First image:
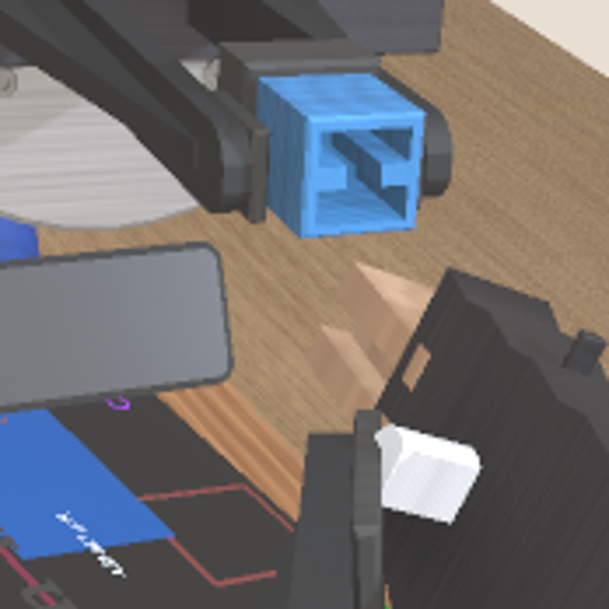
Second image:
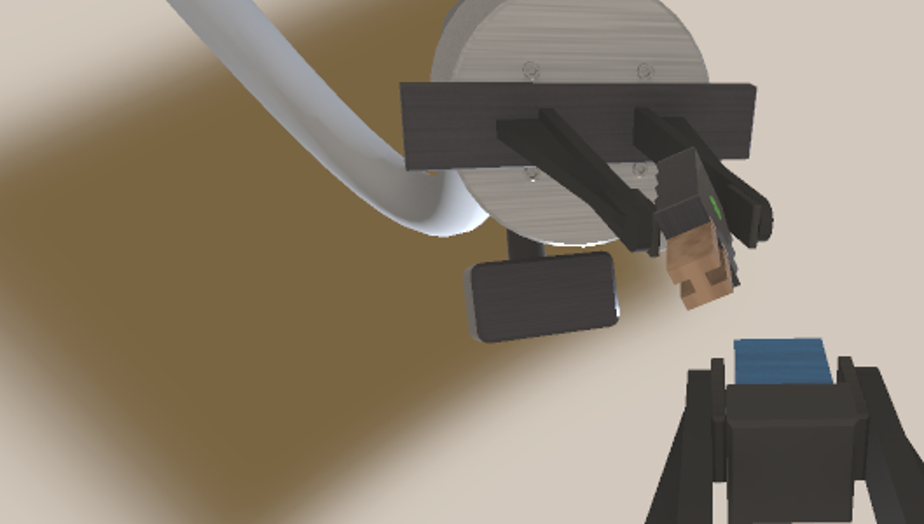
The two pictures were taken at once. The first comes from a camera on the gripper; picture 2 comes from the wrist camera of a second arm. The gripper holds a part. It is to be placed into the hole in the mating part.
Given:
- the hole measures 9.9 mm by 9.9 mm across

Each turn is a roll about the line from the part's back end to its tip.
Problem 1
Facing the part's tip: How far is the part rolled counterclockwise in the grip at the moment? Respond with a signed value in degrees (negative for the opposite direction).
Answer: 29.4
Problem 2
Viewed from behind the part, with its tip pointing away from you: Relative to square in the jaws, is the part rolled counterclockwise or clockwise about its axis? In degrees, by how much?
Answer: Clockwise, 29.4°
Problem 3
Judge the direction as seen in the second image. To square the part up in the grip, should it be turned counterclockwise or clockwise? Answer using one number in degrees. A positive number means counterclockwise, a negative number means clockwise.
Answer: -29.4
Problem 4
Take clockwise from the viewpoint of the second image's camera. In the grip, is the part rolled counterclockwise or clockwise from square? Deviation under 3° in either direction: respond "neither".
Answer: Counterclockwise
